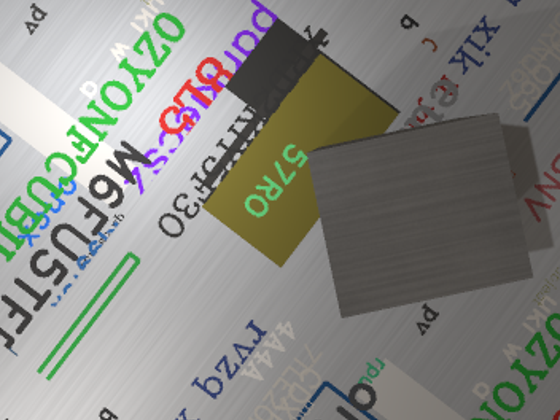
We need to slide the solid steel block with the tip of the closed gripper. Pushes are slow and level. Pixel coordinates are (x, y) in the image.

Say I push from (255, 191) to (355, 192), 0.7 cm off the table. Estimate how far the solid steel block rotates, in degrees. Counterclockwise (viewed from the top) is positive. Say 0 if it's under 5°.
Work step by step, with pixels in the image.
In the image, it goes mostly right.
The center of mass is at (408, 201). Projected to the push's height, it's at (401, 193).
The push's line passes through the center of mass.
Pushing right, through the center of mass, slides it with almost no turn.
Answer: 0
